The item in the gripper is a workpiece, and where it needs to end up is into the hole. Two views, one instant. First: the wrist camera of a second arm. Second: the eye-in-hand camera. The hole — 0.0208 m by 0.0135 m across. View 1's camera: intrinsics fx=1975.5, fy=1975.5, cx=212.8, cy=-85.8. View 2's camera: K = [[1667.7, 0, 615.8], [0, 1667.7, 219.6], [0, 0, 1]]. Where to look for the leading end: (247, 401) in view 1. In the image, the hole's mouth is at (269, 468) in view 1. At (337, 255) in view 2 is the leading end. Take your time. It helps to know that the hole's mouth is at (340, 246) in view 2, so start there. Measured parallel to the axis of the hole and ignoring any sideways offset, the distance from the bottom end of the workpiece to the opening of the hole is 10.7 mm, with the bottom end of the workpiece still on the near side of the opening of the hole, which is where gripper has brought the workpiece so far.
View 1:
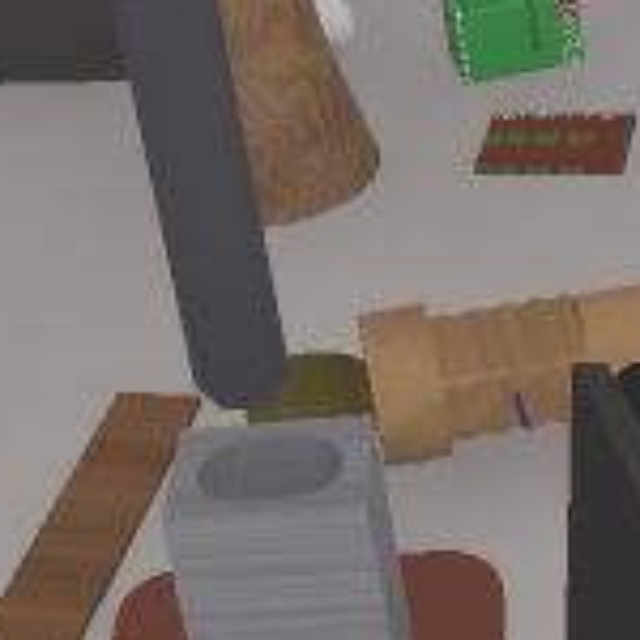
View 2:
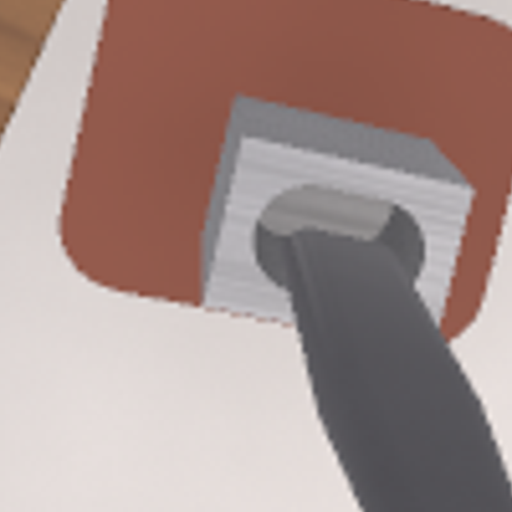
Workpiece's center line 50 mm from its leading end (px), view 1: (181, 78)
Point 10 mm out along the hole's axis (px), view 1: (257, 408)
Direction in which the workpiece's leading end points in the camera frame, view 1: [0.18, 0.92, 0.35]
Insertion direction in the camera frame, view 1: [0.18, 0.92, 0.36]
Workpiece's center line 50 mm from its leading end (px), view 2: (386, 374)
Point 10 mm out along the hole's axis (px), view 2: (347, 264)
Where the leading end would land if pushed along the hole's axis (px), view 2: (330, 236)
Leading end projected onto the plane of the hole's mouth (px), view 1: (260, 464)
